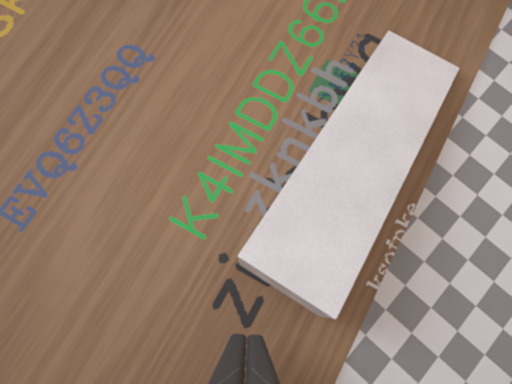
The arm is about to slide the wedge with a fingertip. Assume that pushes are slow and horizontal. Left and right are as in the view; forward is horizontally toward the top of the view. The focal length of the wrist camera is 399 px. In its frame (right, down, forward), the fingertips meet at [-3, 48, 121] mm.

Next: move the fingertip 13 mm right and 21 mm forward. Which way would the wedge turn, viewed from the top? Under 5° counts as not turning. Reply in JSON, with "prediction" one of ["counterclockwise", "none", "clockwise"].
{"prediction": "none"}
